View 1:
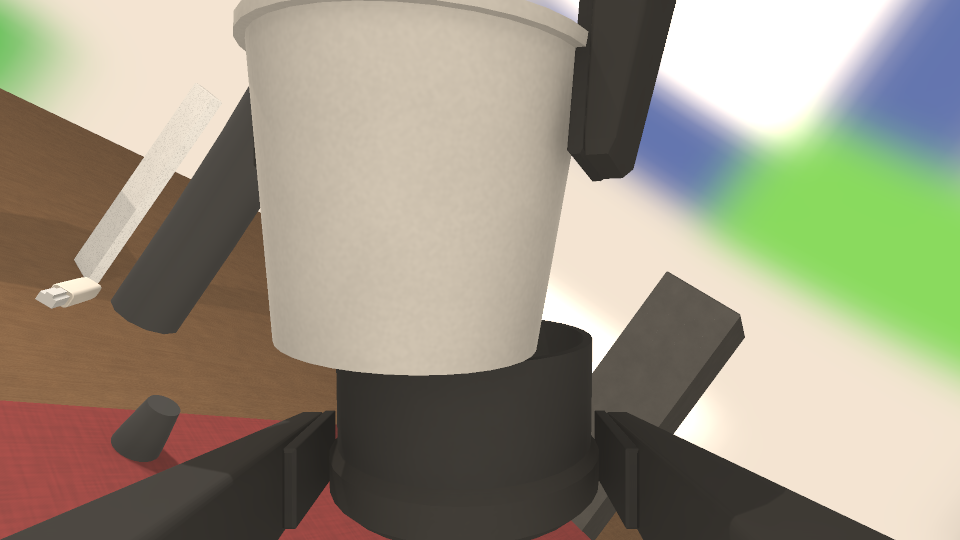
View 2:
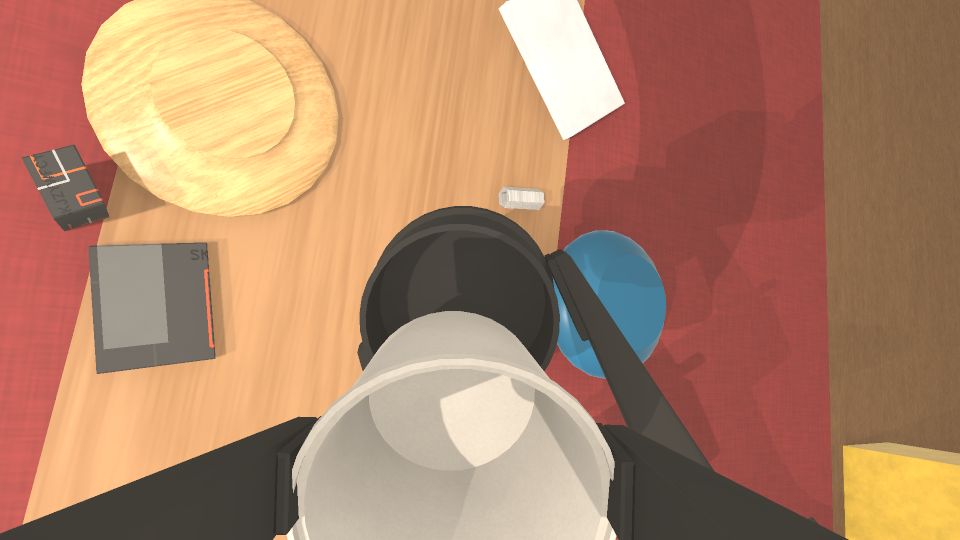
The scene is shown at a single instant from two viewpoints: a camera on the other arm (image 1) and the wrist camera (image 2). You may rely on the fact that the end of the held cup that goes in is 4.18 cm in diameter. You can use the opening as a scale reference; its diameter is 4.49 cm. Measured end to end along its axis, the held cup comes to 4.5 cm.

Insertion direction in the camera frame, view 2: [0.00, -0.21, 0.98]
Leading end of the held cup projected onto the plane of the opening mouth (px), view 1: (408, 350)
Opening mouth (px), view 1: (464, 334)
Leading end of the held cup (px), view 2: (452, 394)
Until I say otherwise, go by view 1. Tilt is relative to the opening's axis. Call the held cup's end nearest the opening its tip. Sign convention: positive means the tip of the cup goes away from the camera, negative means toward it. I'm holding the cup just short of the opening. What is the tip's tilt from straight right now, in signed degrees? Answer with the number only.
2
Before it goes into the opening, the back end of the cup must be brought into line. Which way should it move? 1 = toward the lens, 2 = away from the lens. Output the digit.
2
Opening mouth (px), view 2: (459, 323)
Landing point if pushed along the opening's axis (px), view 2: (452, 390)
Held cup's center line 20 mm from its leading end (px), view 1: (414, 215)
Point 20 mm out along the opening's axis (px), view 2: (455, 353)
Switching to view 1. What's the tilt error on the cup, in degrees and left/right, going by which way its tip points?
3° left
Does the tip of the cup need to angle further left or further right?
Further right
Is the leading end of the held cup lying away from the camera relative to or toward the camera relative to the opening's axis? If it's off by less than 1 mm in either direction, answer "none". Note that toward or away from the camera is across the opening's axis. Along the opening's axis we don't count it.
Toward
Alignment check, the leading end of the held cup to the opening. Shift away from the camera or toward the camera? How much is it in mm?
14.1 mm away
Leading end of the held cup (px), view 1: (408, 337)
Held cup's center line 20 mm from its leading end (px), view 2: (453, 436)
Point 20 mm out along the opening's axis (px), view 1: (464, 229)
